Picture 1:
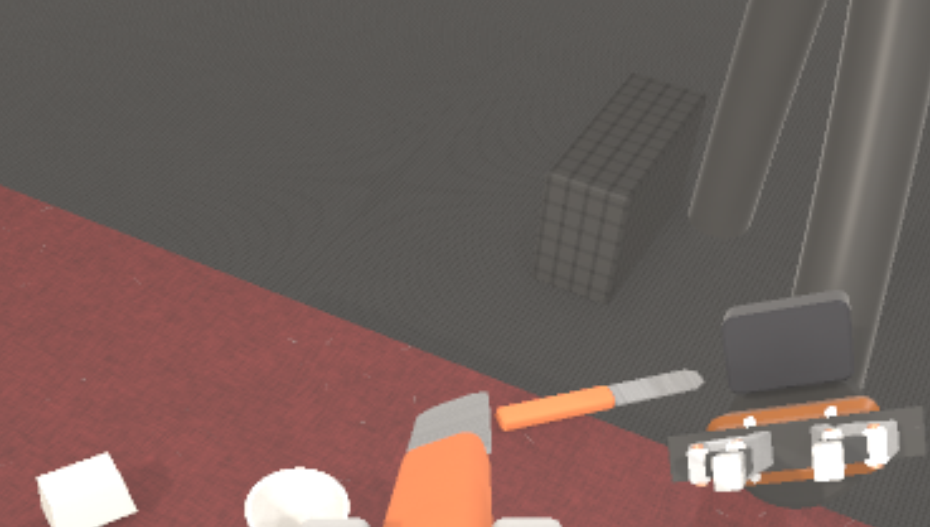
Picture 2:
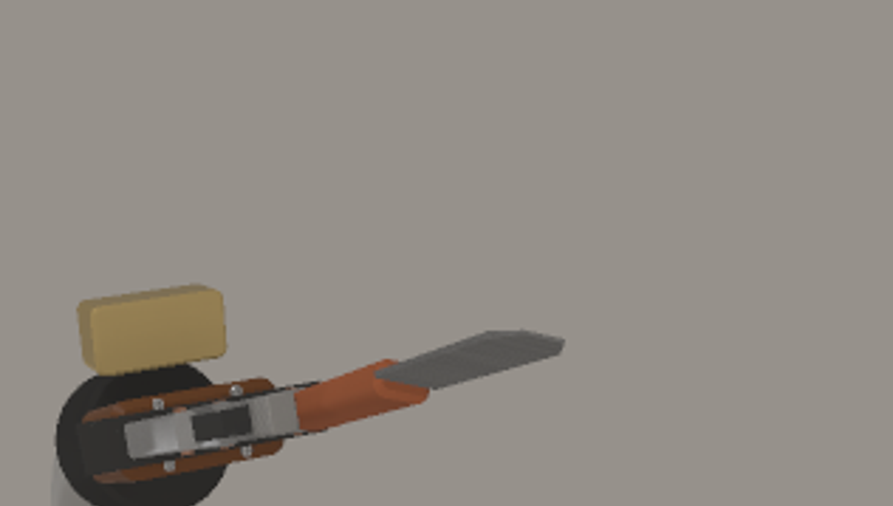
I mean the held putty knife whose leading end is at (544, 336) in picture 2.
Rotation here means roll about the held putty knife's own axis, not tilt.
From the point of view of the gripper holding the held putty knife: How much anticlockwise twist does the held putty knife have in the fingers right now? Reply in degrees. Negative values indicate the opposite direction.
19.6
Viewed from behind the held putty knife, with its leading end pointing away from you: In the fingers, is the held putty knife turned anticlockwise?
yes
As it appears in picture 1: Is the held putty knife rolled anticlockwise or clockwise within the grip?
anticlockwise
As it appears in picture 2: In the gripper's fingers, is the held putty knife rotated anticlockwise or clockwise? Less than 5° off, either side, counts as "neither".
clockwise
